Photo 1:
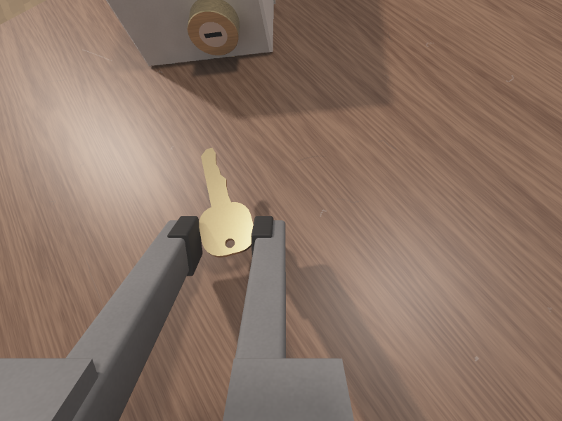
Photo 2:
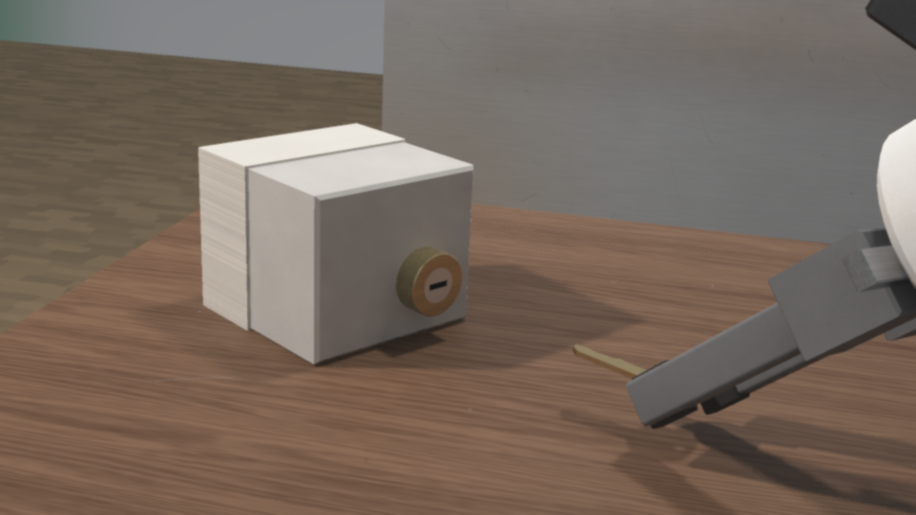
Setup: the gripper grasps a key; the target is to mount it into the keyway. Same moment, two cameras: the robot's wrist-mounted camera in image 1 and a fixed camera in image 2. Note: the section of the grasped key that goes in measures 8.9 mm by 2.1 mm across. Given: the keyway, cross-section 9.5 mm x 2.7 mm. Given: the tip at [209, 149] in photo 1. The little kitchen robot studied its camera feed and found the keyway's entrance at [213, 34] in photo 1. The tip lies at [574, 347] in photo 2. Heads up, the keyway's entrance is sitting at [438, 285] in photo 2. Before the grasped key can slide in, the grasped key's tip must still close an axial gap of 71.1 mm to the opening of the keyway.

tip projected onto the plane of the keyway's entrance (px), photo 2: [445, 290]
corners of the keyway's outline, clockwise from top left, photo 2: [429, 284], [447, 279], [447, 286], [429, 291]
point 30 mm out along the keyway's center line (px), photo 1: [207, 77]

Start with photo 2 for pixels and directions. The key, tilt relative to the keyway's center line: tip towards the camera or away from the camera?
towards

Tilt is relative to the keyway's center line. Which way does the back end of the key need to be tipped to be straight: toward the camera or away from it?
The back end needs to be tipped toward the camera.
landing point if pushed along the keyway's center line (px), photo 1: [222, 38]
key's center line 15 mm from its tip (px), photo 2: [610, 362]

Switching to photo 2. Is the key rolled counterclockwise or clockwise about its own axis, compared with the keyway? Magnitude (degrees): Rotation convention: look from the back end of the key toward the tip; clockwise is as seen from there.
8° clockwise

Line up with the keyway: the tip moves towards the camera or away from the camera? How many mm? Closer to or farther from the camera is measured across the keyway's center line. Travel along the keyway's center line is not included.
5 mm towards

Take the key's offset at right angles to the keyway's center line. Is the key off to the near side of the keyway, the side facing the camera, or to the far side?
far
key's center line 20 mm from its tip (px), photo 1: [218, 188]
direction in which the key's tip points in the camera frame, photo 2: [-0.82, -0.32, 0.47]

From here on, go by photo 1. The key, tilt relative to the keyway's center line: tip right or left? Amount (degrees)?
16° left

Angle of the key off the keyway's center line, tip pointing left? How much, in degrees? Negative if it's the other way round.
16
